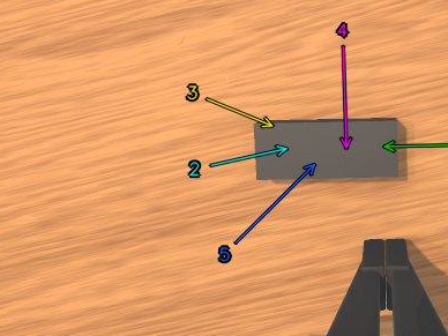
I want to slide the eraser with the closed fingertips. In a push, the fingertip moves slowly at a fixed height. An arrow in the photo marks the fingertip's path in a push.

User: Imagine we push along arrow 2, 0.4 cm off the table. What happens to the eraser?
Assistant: It slides along with almost no turn.
